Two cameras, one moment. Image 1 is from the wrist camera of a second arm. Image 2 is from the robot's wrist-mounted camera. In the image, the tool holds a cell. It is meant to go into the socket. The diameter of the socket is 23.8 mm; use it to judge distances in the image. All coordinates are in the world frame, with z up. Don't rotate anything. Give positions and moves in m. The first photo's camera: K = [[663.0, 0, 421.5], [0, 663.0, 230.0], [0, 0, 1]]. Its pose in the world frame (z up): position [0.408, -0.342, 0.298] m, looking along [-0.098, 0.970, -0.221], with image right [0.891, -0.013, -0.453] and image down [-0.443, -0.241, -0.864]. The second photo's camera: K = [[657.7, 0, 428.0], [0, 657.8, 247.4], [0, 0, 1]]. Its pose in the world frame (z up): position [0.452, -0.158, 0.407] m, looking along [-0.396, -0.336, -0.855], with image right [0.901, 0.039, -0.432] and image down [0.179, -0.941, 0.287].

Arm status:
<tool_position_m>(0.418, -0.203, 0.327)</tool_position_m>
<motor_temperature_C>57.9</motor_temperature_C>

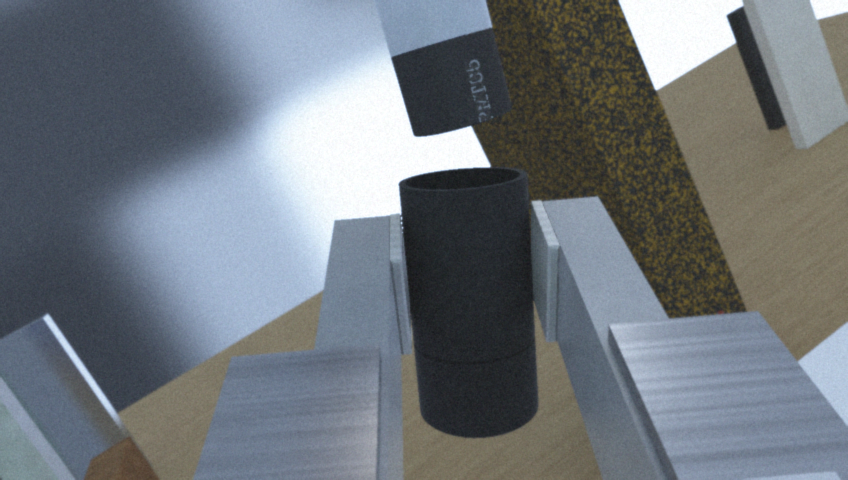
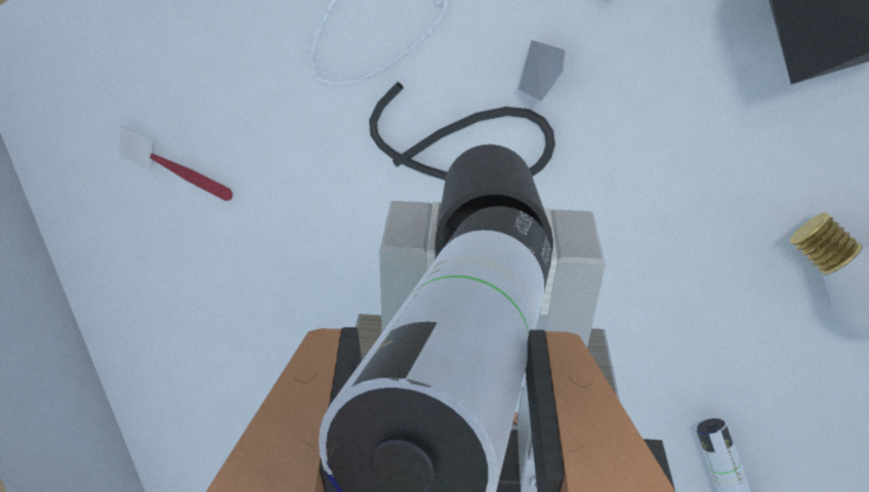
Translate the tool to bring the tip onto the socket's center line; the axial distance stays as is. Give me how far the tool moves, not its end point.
(-0.001, -0.002, 0.000)
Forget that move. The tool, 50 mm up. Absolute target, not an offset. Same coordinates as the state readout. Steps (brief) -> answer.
Now at (0.418, -0.203, 0.327)
Move by (0.000, 0.000, 0.050)
x: 0.418 + 0.000 = 0.418
y: -0.203 + 0.000 = -0.203
z: 0.327 + 0.050 = 0.377
So: (0.418, -0.203, 0.377)
